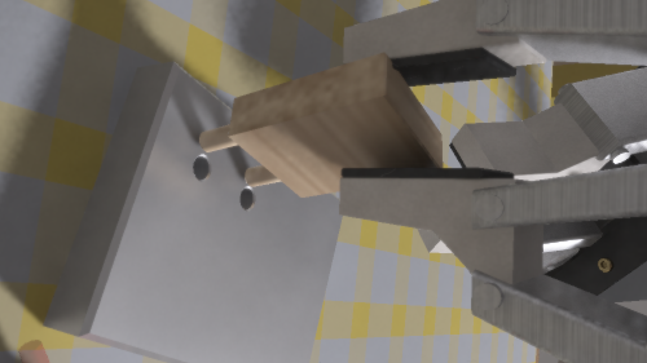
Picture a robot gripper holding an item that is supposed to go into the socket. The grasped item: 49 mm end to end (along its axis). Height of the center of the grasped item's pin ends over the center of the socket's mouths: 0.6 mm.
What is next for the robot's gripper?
Tilt the item's back end 10° down in the image and 5° toward the camera, pivoting on its tip. Turn it 2° counterclockwise, as seen from its back end. Shift the item 6 mm down in the image. Then slide it straight in.

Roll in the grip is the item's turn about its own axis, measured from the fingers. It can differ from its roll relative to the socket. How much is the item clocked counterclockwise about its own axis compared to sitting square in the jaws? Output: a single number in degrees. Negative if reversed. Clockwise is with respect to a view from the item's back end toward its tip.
-24

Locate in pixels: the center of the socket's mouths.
[226, 184]

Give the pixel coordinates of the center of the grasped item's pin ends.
[227, 160]

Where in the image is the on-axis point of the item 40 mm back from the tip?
[376, 126]

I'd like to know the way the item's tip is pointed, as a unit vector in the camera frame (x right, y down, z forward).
[-0.79, 0.17, 0.58]

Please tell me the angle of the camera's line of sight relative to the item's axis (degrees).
56°

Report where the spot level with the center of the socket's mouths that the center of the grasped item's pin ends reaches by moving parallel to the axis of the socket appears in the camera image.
[225, 160]
